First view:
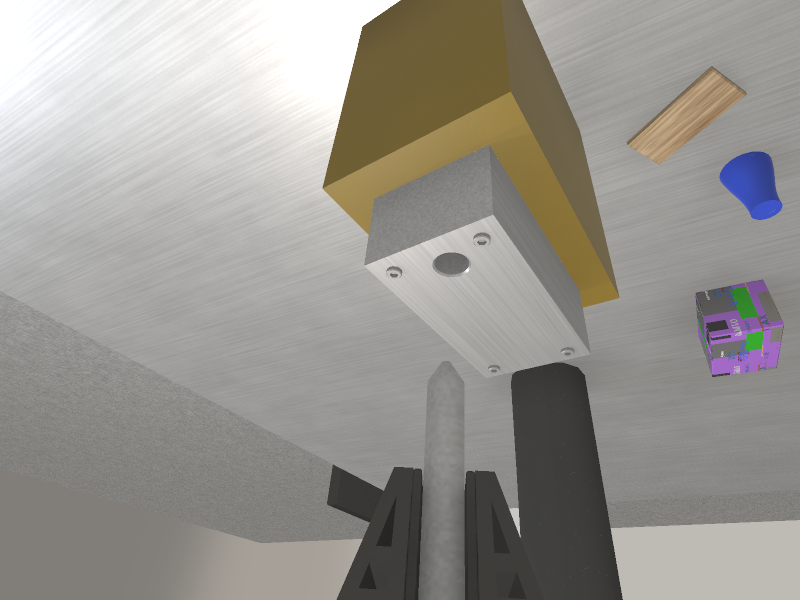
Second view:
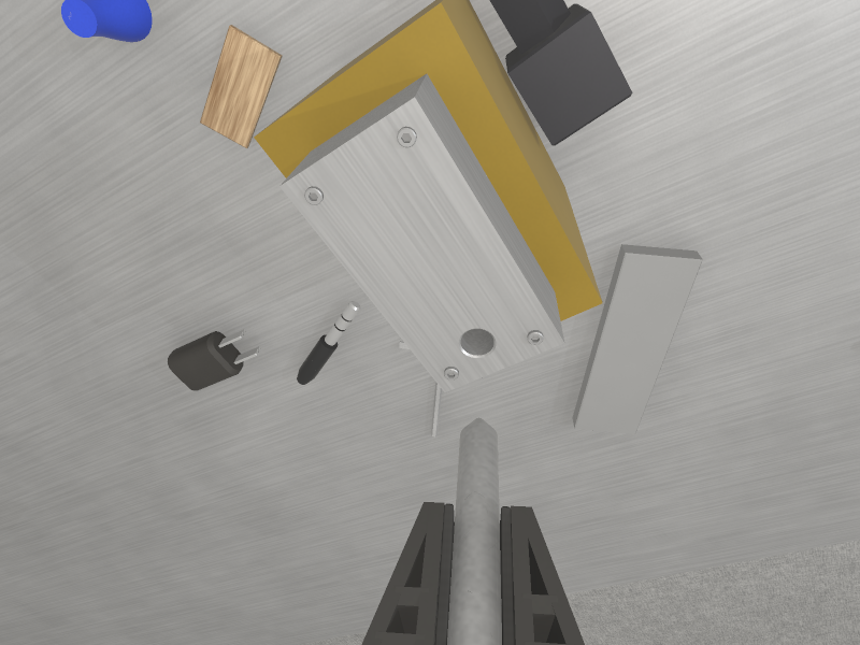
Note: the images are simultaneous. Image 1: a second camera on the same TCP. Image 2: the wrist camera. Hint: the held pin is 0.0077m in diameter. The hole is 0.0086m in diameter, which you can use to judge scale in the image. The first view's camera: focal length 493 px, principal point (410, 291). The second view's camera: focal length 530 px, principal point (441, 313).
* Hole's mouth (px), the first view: (451, 265)
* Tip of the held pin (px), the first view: (446, 362)
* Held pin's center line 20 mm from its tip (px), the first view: (444, 458)
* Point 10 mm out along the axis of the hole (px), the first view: (451, 297)
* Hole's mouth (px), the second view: (477, 343)
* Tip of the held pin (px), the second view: (479, 421)
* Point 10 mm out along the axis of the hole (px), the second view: (476, 368)
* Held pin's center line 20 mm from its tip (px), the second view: (477, 497)
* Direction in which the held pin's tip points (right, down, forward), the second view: [0.07, -0.51, 0.85]
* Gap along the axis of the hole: 27 mm
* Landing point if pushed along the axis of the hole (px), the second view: (480, 343)
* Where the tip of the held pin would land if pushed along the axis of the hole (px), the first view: (448, 265)

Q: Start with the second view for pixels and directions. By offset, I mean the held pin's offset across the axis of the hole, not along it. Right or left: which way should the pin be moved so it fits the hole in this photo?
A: left

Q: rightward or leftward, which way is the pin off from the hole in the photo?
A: rightward

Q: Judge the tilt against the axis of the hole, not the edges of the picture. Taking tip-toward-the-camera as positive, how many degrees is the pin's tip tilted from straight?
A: -3 degrees

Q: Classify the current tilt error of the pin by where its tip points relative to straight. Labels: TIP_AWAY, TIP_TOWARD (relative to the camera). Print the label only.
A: TIP_AWAY

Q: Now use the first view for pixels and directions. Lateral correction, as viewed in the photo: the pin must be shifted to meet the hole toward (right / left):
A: Right

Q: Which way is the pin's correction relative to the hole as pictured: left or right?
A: Right

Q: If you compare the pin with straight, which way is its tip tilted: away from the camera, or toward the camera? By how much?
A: Toward the camera, 3 degrees

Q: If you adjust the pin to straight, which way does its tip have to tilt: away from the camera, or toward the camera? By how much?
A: Away from the camera, 3 degrees
